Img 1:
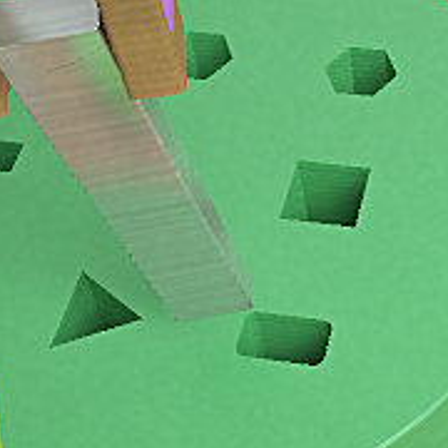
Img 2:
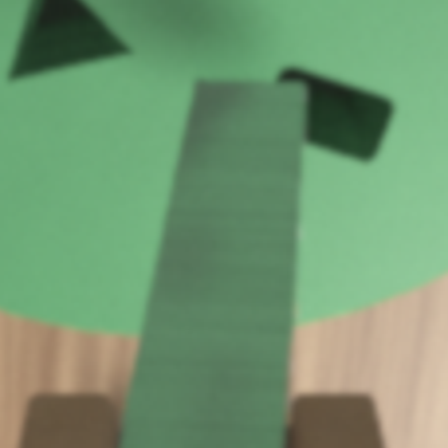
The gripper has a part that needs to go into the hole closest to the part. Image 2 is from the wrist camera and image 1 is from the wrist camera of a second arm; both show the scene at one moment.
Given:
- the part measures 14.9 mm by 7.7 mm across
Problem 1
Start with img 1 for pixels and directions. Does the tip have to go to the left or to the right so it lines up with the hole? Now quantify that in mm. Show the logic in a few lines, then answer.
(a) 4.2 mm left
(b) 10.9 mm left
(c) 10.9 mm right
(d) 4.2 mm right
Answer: Tip at (213, 298), hole at (284, 338)
Gap along the axis ≈ 10.8 mm
Pushed straight in, it lands at (223, 329)
Its miss has a component of 56.7 px to the left
Scale that way ≈ 5.19 px/mm
Offset = 56.7 / 5.19 = 10.9 mm
Final answer: c

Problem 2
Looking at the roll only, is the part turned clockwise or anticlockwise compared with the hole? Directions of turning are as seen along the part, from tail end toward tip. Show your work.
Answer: Across its tip, its midline runs from (174, 305) to (252, 290)
Matched to the hole, that would run from (176, 293) to (251, 302)
So it's rolled about 18° anticlockwise
Final answer: anticlockwise

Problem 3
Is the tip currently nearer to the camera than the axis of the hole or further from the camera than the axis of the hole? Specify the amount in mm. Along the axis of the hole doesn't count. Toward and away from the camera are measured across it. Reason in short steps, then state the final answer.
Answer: Img 1: tip at (213, 298), hole at (284, 338)
Img 2: tip at (249, 106), hole at (328, 114)
Let g be the gap along the axis, d the offset away from img 1's camera, and s the offset to the right in img 1
s ≈ -10.9 mm
In img 1 it looks 10.4 mm out along the axis: 0.55 g + 0.83 d + 0.04 s = 10.4
In img 2 it looks -4.4 mm out along the axis: 0.28 g - 0.94 d + 0.18 s = -4.4
Solving: g = 10.9 mm, d = 5.8 mm
Final answer: further, 5.8 mm

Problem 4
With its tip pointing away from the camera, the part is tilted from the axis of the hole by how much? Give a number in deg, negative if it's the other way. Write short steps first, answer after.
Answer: Tip at (213, 298)
50 mm back along its center line: (130, 161)
If it were straight, that would be at (158, 115)
The difference has a component of 33.9 px nearer to the camera
At about 4.71 px/mm, that's 33.9 / 4.71 = 7.2 mm
Its tail end leans asin(7.2 / 50) = 8° that way, so its tip points further from the camera
Final answer: 8

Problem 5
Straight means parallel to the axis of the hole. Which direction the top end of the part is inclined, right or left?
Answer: It is inclined to the left.

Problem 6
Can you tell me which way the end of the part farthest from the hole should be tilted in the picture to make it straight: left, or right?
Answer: Right
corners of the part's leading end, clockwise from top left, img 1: (173, 286), (250, 272), (254, 309), (176, 323)
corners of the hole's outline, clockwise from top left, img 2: (282, 61), (398, 100), (373, 166), (258, 128)
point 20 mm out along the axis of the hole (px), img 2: (342, 155)
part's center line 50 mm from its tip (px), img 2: (224, 303)
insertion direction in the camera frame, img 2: [-0.01, -0.49, 0.87]
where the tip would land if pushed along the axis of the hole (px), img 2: (246, 87)

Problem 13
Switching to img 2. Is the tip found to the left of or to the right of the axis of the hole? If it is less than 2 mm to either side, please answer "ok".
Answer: left

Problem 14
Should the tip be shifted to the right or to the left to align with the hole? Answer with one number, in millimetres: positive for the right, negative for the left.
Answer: 10.3

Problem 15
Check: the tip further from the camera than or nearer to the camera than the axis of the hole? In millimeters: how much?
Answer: nearer, 6.8 mm
